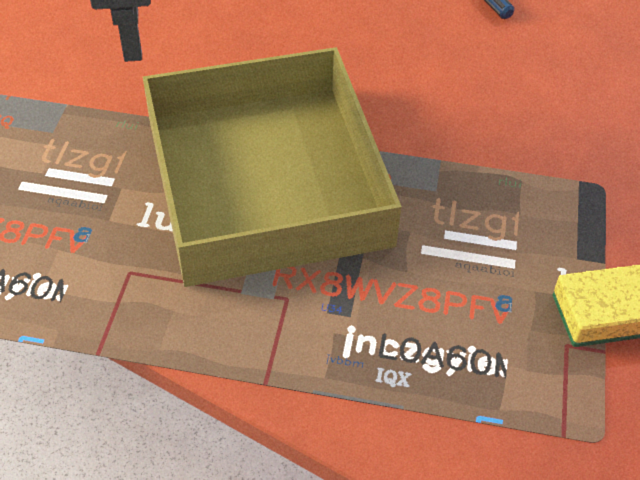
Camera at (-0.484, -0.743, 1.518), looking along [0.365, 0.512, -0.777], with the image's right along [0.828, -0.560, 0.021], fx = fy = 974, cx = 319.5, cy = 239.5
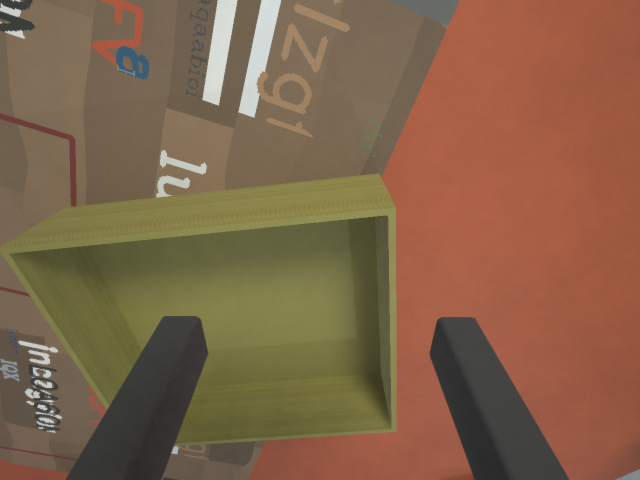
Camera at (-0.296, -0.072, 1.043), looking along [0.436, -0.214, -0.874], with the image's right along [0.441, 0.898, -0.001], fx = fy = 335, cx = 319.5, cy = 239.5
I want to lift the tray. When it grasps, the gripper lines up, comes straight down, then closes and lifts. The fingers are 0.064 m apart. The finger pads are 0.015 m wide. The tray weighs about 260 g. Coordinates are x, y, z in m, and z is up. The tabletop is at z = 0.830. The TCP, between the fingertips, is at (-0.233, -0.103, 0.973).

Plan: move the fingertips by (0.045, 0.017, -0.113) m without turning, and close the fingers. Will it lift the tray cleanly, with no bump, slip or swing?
Yes.

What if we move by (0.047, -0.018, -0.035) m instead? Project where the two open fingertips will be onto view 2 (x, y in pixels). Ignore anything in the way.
(257, 360) and (401, 361)

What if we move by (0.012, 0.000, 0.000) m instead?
(228, 361) and (443, 362)

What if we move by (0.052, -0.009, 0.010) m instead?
(265, 468) and (458, 469)

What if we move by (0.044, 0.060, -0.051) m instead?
(414, 271) and (561, 272)

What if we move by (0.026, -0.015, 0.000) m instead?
(215, 403) and (411, 404)

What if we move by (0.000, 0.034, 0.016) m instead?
(310, 339) and (602, 341)

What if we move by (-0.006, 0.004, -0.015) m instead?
(218, 282) and (424, 283)
